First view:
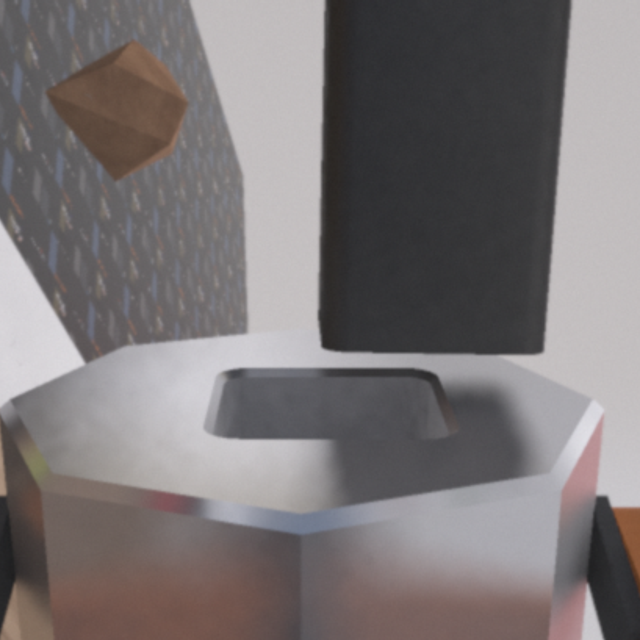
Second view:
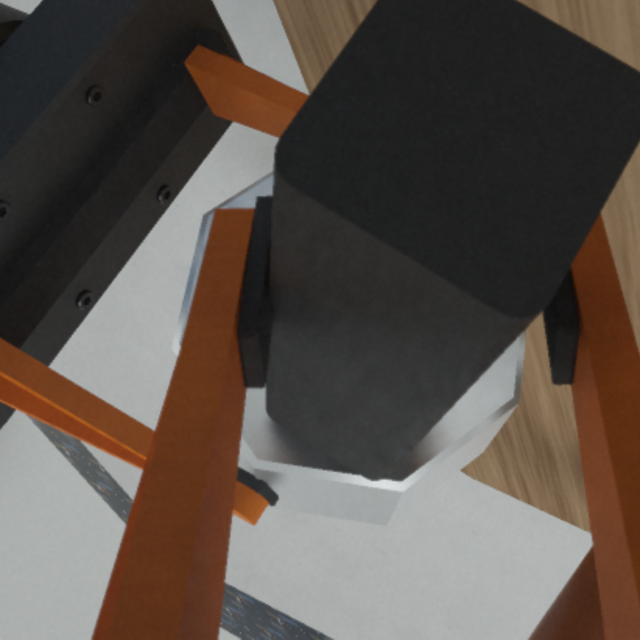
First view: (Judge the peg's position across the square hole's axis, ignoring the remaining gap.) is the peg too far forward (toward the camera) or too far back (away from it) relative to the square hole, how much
too far back, 10 mm

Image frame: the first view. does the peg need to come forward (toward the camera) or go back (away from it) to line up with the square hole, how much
forward, 10 mm

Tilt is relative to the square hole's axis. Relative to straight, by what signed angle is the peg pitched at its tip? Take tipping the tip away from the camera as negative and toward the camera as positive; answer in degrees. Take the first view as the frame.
+4°

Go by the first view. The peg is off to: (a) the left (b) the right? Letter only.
b

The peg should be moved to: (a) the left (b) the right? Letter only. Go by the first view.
a
